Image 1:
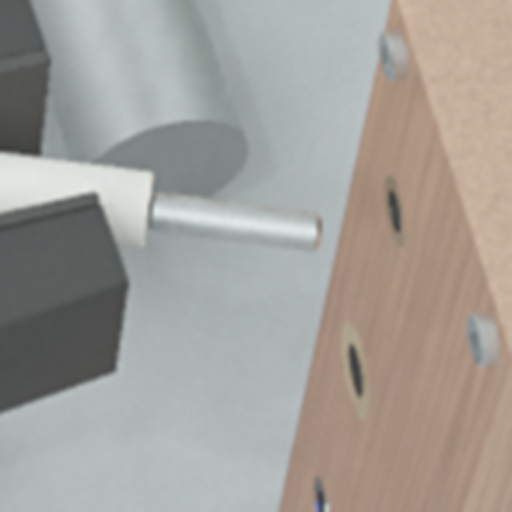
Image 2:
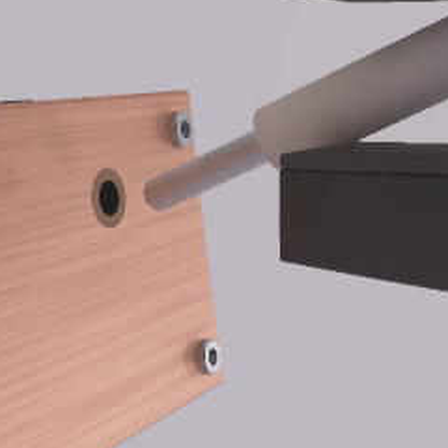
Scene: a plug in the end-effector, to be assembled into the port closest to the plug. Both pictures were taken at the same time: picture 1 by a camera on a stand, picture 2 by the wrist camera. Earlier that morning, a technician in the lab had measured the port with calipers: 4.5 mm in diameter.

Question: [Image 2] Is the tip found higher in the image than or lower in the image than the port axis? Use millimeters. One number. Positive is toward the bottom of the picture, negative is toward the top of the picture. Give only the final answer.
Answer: 0
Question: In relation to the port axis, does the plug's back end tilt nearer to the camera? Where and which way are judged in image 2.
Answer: yes
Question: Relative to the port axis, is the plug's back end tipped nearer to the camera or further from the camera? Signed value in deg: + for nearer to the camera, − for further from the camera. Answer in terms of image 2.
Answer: +3
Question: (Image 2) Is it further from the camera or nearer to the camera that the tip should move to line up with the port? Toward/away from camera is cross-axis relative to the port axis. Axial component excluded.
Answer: further
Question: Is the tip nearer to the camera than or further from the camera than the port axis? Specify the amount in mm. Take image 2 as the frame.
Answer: nearer, 2 mm
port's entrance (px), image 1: (395, 211)
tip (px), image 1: (320, 233)
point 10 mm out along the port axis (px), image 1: (301, 224)
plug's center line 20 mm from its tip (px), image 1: (128, 208)
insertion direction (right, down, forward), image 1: [0.98, -0.12, 0.14]
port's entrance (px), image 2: (109, 198)
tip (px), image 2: (151, 198)
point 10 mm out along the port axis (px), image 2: (177, 194)
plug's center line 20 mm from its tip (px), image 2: (288, 133)
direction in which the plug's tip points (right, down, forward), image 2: [-0.86, 0.41, 0.30]
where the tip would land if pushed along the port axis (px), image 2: (99, 200)
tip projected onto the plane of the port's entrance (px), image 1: (392, 222)
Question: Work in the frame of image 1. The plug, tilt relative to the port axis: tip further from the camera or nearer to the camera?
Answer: nearer
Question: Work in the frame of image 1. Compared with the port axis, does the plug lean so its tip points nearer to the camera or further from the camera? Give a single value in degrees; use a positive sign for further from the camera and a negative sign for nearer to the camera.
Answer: -10
